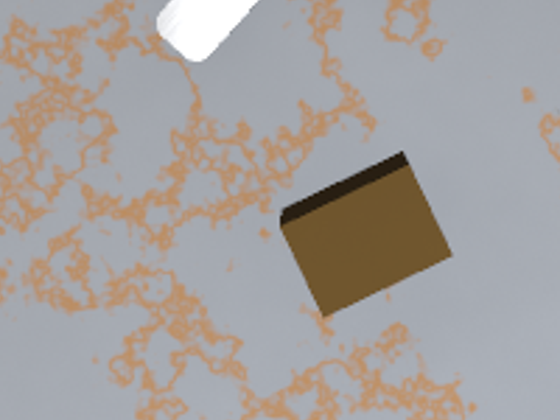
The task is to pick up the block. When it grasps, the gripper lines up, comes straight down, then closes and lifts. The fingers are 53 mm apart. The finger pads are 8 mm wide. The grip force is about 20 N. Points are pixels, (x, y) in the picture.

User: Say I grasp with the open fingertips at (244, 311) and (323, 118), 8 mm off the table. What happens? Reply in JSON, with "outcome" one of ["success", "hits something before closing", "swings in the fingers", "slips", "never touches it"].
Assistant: {"outcome": "slips"}
